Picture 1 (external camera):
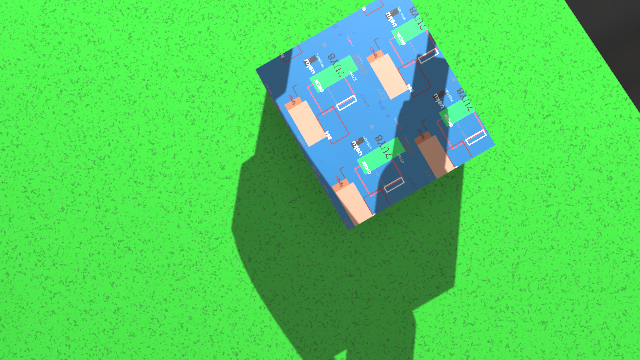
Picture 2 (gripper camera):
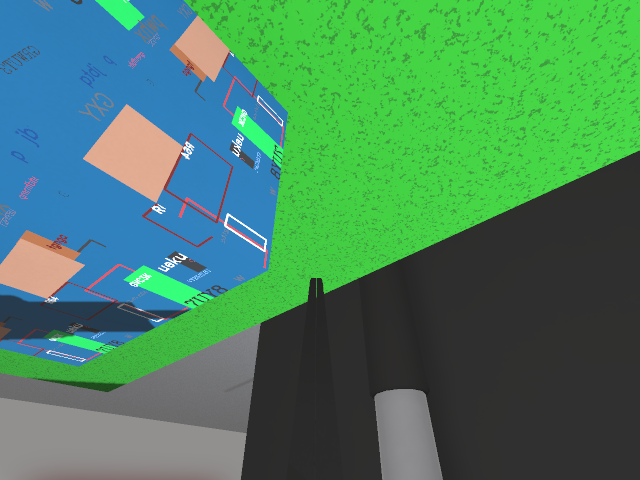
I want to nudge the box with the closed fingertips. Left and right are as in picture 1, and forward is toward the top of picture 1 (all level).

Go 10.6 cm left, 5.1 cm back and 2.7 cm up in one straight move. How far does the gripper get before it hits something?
About 2.5 cm
